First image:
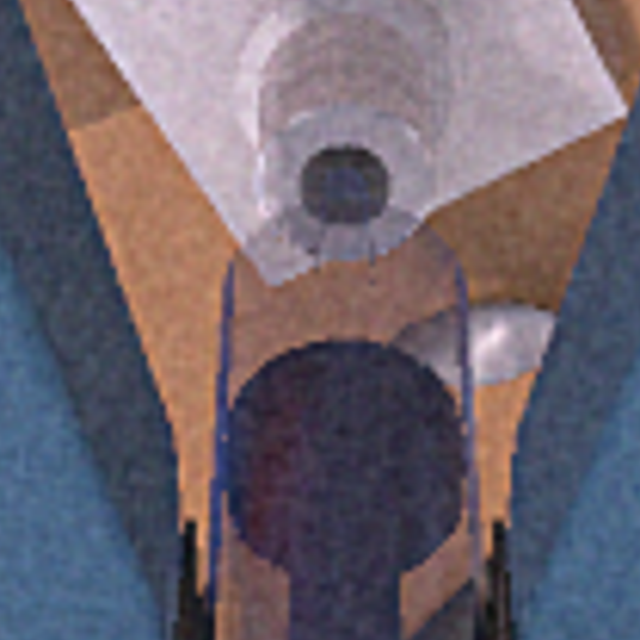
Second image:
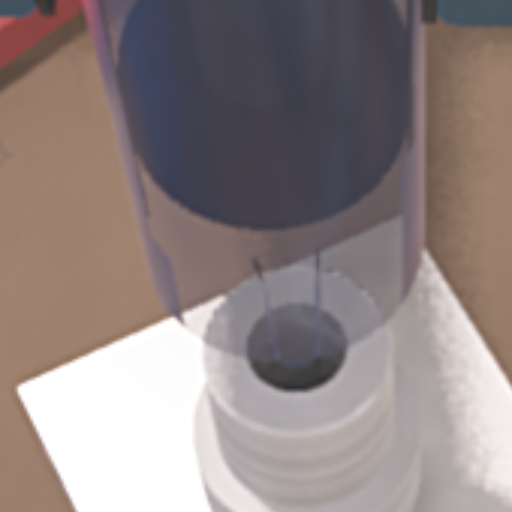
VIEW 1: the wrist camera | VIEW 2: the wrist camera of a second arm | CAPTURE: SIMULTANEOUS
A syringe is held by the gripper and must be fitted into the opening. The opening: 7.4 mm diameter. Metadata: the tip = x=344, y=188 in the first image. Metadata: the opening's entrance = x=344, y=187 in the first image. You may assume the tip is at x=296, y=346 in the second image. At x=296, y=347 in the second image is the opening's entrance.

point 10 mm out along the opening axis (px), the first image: x=344, y=262
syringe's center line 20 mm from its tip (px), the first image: x=344, y=344
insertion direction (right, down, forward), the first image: [0.00, -0.77, 0.63]
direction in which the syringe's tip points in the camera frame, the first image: [0.00, -0.77, 0.63]
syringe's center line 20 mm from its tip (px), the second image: x=280, y=203
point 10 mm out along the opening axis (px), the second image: x=289, y=280
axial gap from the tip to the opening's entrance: 0 mm
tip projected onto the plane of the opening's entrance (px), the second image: x=296, y=347
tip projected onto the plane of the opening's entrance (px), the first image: x=344, y=187
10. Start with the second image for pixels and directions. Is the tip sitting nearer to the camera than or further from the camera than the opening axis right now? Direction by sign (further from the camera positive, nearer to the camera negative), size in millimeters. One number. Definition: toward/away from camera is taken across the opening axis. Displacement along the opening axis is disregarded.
0
